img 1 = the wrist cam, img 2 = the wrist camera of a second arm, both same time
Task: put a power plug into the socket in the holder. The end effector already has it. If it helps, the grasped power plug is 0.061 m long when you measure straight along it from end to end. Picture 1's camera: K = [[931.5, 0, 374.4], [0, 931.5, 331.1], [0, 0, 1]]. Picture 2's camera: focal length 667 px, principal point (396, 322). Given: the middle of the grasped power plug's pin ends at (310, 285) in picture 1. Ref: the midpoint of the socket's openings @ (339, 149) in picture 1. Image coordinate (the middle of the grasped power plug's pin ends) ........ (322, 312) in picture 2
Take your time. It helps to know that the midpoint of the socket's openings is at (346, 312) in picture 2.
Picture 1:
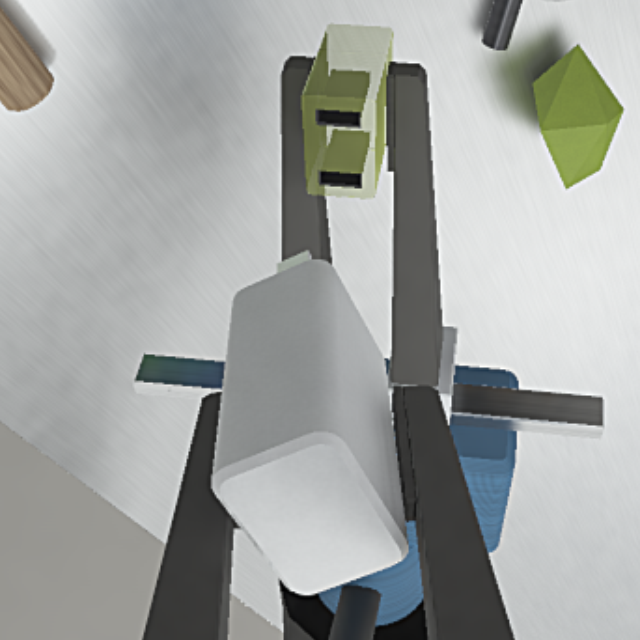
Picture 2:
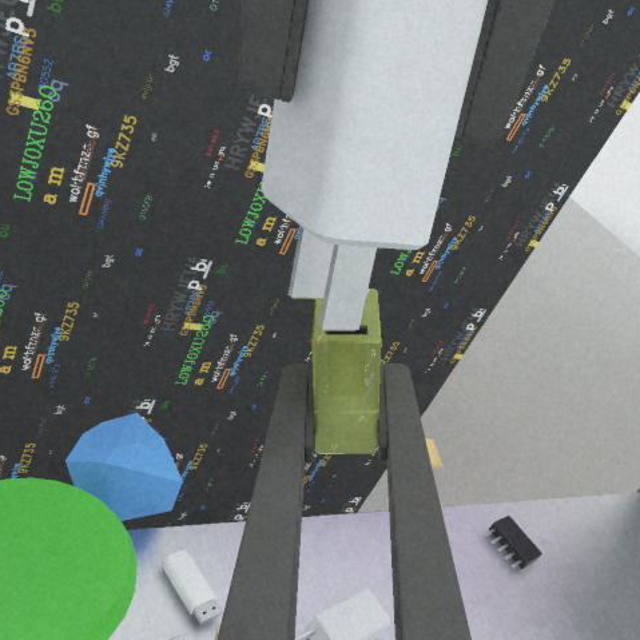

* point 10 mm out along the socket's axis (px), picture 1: (330, 181)
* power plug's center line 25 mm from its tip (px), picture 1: (311, 364)
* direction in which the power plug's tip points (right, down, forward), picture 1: [-0.07, -0.55, 0.83]
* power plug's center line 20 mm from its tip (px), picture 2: (345, 191)
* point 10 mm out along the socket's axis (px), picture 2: (347, 267)
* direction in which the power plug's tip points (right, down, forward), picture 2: [-0.22, 0.91, 0.35]
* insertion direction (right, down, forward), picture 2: [-0.04, 0.85, 0.52]
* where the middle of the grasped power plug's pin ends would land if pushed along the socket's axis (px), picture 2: (323, 377)
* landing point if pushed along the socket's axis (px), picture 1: (321, 243)

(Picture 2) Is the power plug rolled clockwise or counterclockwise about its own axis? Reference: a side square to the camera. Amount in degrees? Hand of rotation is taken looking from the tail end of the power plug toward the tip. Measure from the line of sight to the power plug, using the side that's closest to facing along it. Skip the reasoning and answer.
28° counterclockwise

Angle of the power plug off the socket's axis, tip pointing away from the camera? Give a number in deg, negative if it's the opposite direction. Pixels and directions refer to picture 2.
-10

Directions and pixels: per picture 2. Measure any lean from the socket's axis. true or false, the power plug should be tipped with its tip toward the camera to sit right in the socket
false

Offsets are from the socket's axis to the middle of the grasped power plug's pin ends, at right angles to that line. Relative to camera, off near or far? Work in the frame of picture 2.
Near

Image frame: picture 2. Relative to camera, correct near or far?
Far

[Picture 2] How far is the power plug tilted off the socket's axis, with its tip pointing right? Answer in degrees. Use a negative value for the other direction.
-11

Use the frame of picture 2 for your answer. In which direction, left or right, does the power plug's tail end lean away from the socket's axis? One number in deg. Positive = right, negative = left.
11

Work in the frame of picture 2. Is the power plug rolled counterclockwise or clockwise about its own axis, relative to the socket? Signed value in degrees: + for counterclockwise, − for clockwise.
25

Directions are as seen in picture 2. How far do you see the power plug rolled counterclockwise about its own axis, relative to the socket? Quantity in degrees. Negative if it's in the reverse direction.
25

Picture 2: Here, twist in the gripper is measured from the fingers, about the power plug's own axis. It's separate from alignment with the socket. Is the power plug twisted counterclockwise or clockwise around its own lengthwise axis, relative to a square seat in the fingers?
counterclockwise

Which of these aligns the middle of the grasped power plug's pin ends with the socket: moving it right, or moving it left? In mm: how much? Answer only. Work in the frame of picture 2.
4 mm right

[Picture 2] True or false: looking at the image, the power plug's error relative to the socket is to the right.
False
